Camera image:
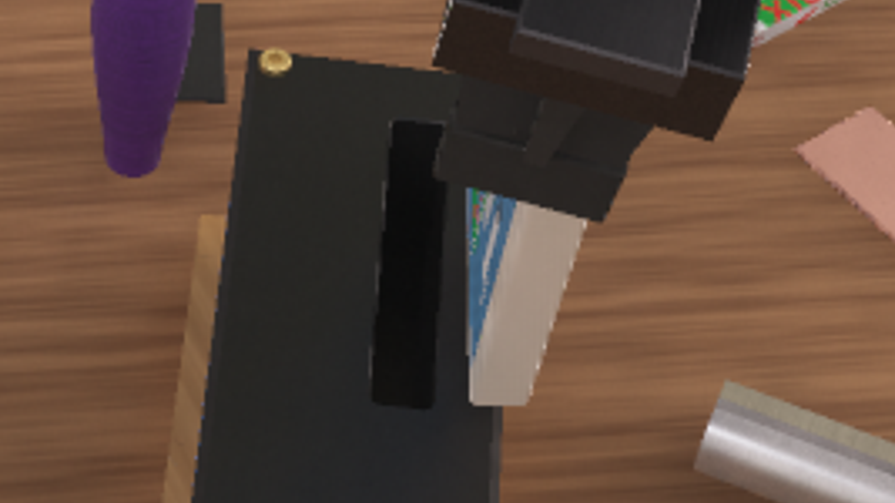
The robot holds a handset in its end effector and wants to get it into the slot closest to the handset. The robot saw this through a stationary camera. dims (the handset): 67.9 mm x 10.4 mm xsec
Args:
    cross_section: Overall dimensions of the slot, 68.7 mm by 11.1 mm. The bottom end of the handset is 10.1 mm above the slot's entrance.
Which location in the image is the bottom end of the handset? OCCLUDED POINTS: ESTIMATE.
[494, 231]

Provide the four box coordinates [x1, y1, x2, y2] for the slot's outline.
[369, 117, 450, 409]

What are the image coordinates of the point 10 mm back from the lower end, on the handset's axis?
[500, 208]

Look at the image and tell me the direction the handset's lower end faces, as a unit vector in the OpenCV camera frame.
[0.01, 0.40, 0.92]

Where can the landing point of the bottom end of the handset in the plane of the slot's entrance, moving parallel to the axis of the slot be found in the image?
[486, 266]

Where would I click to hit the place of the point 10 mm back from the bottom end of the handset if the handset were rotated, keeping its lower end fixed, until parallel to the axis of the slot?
[502, 195]

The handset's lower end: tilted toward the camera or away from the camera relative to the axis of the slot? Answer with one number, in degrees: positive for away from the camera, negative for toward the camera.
17

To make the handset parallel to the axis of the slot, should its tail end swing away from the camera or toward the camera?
away

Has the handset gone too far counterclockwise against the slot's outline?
Yes

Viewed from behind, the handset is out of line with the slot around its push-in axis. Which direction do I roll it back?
Clockwise
